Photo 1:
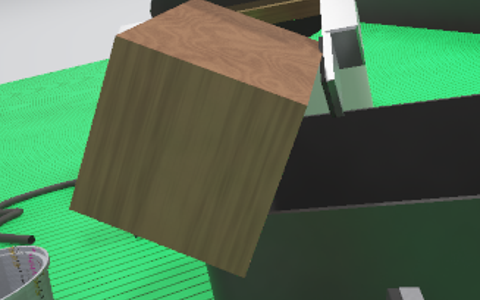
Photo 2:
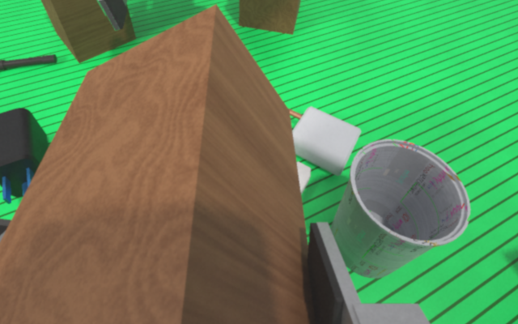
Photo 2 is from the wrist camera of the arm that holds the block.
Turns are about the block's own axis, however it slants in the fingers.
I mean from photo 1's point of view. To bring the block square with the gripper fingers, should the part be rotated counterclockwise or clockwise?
counterclockwise

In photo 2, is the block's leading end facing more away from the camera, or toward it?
away

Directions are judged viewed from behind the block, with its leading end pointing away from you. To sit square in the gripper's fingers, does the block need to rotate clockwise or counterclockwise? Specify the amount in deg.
30° clockwise
